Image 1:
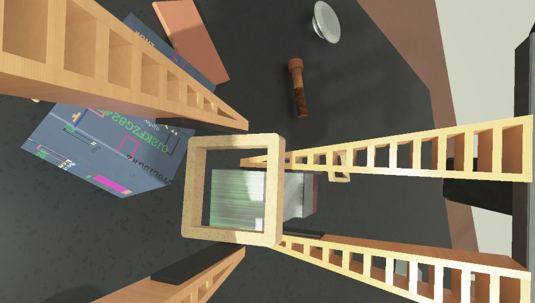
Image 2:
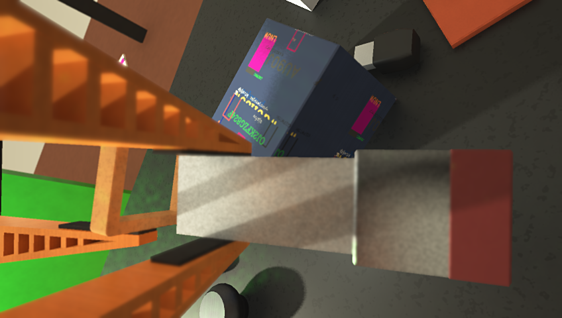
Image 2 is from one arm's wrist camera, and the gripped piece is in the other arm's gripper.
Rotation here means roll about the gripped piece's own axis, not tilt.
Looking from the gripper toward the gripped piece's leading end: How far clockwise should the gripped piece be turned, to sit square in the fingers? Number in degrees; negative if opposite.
2
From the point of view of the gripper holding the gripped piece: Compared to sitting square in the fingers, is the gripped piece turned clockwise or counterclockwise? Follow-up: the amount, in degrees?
2° counterclockwise
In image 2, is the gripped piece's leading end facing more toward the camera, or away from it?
Toward
